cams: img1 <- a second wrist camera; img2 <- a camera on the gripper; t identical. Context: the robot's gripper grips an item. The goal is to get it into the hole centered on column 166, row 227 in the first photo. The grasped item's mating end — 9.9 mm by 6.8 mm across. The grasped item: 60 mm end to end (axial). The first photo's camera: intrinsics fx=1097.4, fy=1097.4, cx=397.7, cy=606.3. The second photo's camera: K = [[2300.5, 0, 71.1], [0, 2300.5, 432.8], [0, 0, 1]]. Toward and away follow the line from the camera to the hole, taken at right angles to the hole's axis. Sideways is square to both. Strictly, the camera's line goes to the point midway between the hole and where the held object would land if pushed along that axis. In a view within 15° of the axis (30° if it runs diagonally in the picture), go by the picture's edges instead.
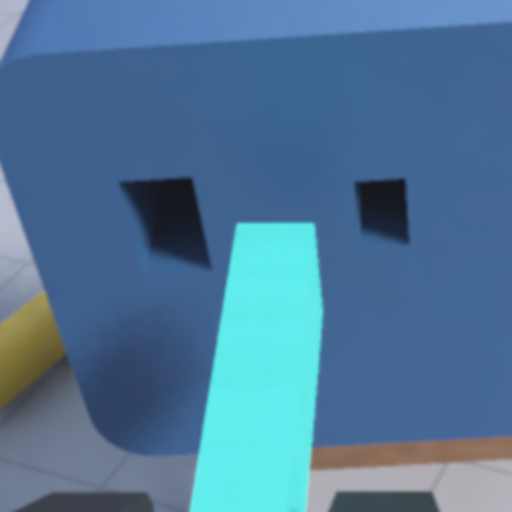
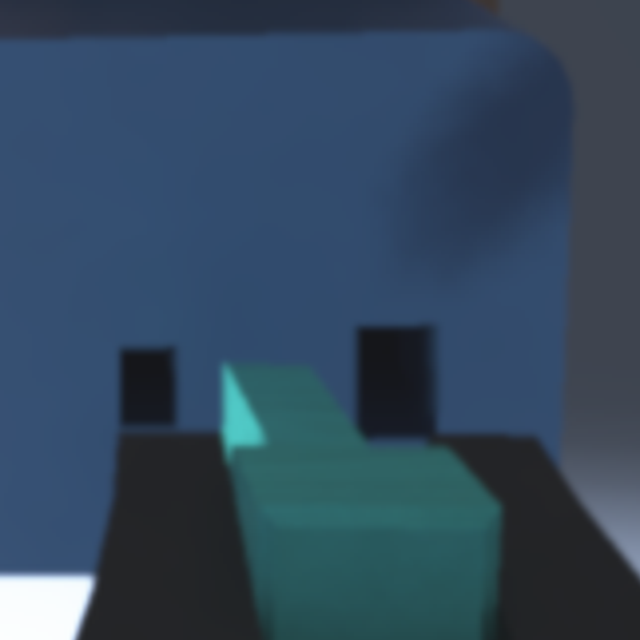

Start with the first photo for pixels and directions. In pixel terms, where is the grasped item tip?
(281, 269)

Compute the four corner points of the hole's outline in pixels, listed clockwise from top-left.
(118, 181), (192, 176), (212, 270), (143, 274)

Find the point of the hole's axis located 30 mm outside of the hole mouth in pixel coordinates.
(124, 427)

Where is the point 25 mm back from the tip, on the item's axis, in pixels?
(257, 469)

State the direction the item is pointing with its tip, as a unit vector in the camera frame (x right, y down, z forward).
[0.02, -0.81, 0.58]

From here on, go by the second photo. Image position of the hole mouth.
(397, 382)

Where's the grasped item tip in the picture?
(265, 423)

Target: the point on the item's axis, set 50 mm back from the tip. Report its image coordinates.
(352, 583)

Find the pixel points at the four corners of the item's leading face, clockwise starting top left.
(225, 364), (308, 365), (304, 482), (222, 481)

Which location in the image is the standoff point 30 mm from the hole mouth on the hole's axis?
(447, 485)

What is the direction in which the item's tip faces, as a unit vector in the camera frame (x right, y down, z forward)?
[-0.02, -0.20, 0.98]

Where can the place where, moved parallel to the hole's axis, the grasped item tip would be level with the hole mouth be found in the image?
(257, 393)

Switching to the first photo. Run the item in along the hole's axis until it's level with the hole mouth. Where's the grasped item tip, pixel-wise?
(286, 213)

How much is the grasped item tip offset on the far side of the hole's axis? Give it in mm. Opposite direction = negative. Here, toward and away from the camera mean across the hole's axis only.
-4

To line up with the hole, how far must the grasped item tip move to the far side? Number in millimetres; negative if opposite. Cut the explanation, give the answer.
4

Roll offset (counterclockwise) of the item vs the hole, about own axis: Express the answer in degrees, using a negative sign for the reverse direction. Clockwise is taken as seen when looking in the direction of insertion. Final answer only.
-2

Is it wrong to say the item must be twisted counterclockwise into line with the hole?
No

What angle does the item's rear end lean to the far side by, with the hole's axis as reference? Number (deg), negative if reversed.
5

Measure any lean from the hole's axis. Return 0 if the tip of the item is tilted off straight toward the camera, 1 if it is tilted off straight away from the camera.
0
